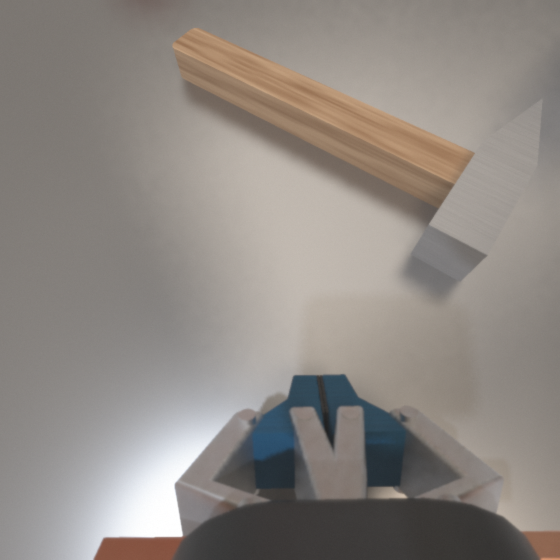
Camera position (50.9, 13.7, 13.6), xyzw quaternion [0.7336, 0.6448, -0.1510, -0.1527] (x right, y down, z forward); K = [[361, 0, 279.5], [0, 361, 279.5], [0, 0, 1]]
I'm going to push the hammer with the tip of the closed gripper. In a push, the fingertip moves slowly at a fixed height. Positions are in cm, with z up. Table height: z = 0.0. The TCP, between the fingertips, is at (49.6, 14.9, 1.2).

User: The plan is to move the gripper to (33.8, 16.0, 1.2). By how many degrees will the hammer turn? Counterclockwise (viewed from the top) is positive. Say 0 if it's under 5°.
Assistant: -16

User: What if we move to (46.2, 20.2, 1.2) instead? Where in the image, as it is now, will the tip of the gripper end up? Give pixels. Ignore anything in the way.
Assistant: (444, 285)
